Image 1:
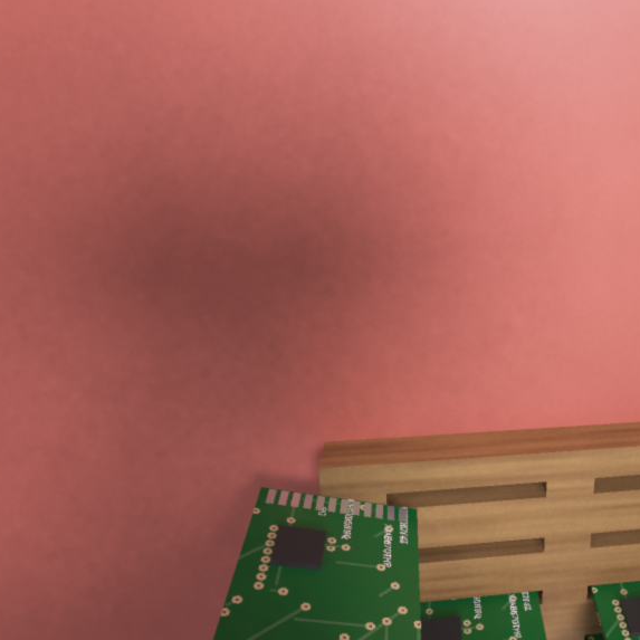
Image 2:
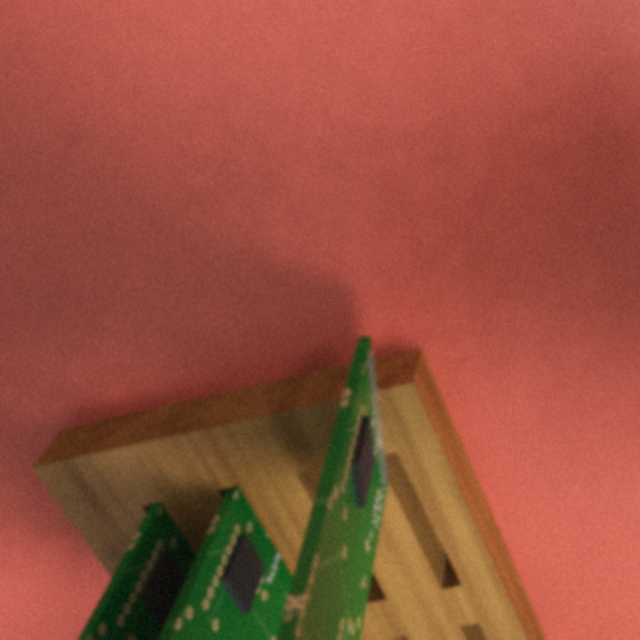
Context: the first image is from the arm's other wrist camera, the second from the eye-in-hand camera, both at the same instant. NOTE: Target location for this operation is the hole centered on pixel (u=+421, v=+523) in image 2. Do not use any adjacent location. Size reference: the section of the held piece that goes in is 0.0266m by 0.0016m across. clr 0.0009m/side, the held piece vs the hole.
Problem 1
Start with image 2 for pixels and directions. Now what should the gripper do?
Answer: Swing the held piece's tail end 3° to the left, pivoting on its tip. Turn it 16° anticlockwise, as seen from its tail end. Move the held piece 10 mm to the right and 20 mm further from the camera. Then push it straight in.
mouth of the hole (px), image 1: (467,495)
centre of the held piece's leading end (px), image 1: (340,501)
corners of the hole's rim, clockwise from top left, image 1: (386,493), (546,481), (546,497), (387,509)
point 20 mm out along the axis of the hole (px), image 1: (476,583)
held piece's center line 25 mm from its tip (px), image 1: (324,617)
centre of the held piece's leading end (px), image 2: (374,413)
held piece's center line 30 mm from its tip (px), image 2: (329,617)
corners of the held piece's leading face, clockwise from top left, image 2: (359,335), (371,335), (388,483), (377,483)
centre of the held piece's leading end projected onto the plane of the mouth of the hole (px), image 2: (375,411)
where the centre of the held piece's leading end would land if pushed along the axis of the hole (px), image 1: (340,499)
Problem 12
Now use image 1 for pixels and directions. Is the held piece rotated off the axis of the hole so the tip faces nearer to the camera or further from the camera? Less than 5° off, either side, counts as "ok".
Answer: ok
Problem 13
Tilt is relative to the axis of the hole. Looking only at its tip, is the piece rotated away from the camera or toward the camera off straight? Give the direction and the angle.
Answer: Away from the camera, 2°
